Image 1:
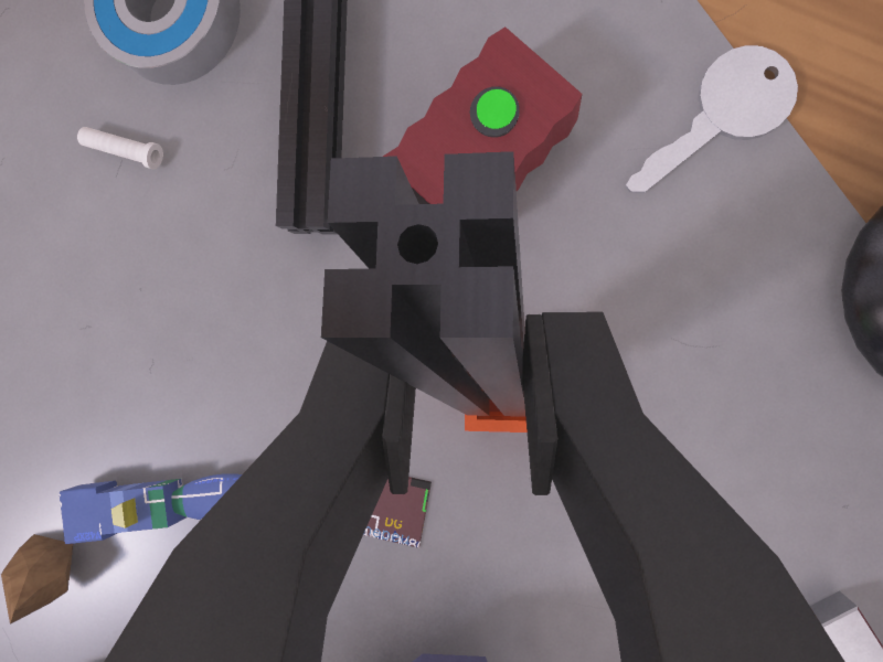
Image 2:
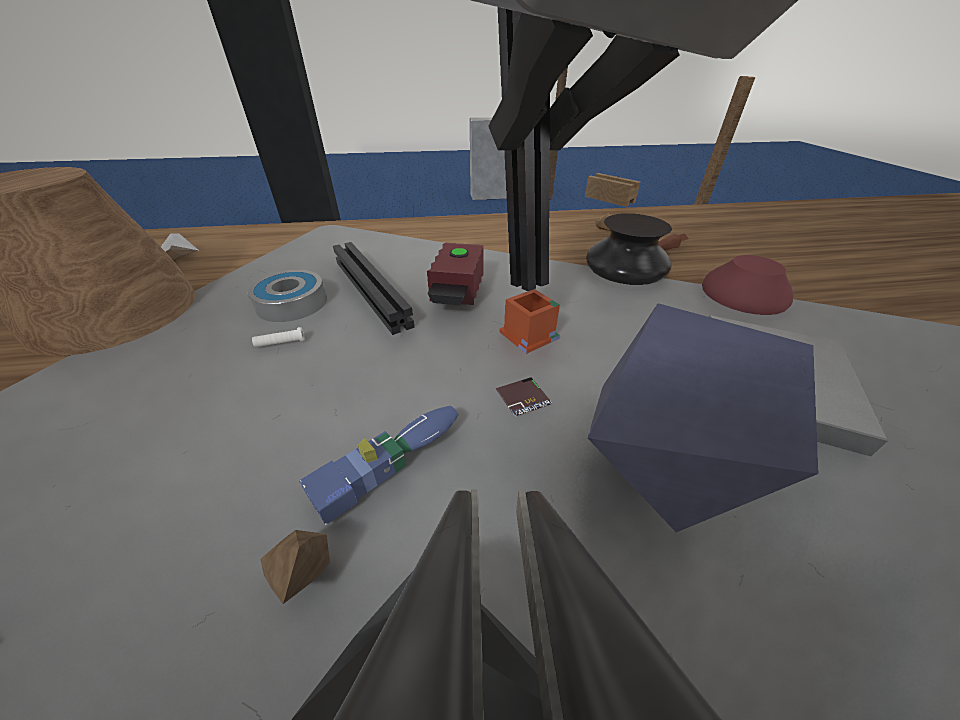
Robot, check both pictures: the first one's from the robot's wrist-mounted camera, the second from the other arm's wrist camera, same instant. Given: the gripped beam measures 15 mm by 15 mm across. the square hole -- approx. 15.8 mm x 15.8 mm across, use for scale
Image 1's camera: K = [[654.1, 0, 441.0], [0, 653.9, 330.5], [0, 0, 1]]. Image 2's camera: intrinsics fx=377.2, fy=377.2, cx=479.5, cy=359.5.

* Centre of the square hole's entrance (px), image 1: (505, 391)
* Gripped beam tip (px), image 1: (497, 386)
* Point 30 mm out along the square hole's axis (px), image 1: (499, 402)
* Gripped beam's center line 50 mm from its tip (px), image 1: (482, 360)
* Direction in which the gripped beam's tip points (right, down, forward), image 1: [0.14, 0.18, 0.97]
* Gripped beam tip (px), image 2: (529, 284)
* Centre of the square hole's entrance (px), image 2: (532, 302)
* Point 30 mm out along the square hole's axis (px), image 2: (537, 252)
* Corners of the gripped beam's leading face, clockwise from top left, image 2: (510, 284), (530, 277), (548, 284), (528, 291)
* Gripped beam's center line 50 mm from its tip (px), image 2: (527, 187)
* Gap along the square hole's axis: 10.9 mm
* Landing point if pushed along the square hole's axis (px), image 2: (527, 301)
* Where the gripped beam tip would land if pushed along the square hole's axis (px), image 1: (499, 383)

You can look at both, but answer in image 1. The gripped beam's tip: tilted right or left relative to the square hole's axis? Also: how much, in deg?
Left, 1°

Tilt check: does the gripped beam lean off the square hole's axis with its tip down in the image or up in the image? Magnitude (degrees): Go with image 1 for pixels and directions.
Down, 10°

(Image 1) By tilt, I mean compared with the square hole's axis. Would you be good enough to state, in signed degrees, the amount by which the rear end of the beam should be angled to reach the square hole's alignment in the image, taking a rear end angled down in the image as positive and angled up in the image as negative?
+10°

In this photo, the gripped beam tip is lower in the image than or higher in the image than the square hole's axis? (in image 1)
Higher

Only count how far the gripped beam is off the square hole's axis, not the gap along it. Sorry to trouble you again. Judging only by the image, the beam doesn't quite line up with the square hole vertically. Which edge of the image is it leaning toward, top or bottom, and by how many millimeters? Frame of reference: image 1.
Top, 2.1 mm

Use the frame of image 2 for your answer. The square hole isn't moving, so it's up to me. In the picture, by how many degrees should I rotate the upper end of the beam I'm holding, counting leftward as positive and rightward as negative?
-6°

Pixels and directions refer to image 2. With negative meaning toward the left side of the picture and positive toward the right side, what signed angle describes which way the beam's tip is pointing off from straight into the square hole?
+6°
